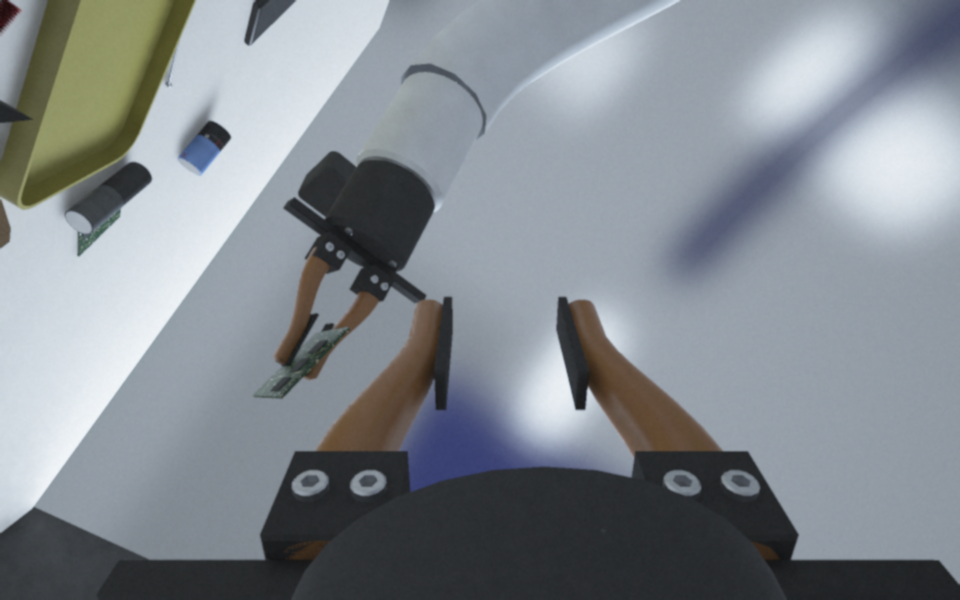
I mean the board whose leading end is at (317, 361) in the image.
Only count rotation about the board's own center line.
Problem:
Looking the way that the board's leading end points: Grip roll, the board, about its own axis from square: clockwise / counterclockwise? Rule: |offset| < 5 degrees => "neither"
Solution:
Counterclockwise
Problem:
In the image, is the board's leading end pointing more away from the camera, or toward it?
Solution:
Toward
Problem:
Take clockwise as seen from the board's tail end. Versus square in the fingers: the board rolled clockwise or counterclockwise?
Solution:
Counterclockwise
